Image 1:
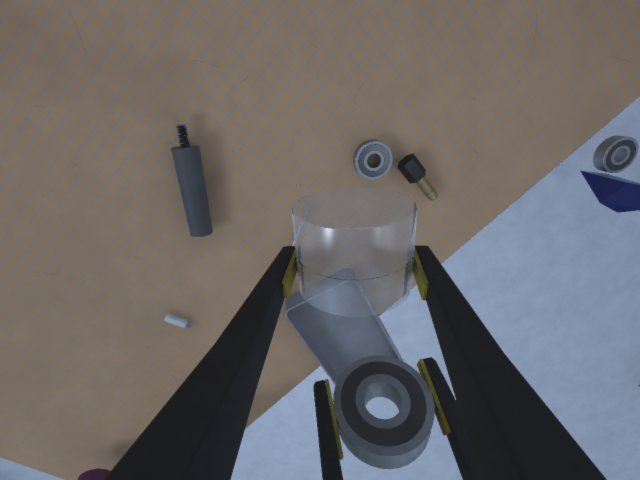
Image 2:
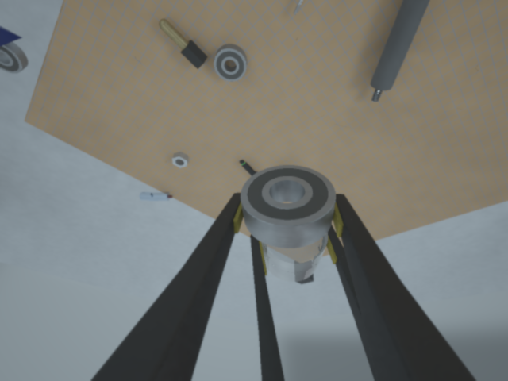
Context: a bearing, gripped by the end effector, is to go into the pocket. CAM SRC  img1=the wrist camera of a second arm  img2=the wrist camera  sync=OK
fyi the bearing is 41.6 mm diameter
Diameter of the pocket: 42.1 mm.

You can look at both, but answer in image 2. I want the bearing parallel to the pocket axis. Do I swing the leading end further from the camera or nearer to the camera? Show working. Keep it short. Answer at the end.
If it were straight, the bearing would be seen about 34° from end-on
It's seen about 45° from end-on
Its rear end leans 45 - 34 = 11° further from the camera, so its leading end points nearer to the camera
So: further

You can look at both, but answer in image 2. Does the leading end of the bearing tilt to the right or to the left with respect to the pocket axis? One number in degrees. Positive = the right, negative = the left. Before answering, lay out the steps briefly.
Leading end at (287, 212)
10 mm back along its center line: (287, 197)
If it were straight, that would be at (288, 200)
The difference has a component of 2.1 px to the left
At about 2.25 px/mm, that's 2.1 / 2.25 = 0.9 mm
Its rear end leans asin(0.9 / 10) = 5° that way, so its leading end points to the right
So: 5

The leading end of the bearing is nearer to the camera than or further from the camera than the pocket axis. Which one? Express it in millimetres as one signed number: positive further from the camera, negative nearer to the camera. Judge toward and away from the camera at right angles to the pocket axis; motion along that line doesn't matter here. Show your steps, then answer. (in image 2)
Image 2: leading end at (287, 212), pocket at (293, 231)
Image 1: leading end at (382, 399), pocket at (354, 281)
Let g be the gap along the axis, d the offset away from image 2's camera, and s the offset to the right in image 2
s ≈ -5.2 mm
In image 2 it looks 8.1 mm out along the axis: 0.5 g + 0.87 d + 0.03 s = 8.1
In image 1 it looks 49.3 mm out along the axis: 0.84 g - 0.51 d + 0.19 s = 49.3
Solving: g = 48.7 mm, d = -18.5 mm
So: -18.5

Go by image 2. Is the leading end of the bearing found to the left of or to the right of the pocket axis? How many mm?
5.2 mm left
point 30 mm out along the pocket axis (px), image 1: (354, 338)
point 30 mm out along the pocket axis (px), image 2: (298, 205)
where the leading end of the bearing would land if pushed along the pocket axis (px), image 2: (282, 255)
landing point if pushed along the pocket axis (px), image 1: (386, 305)
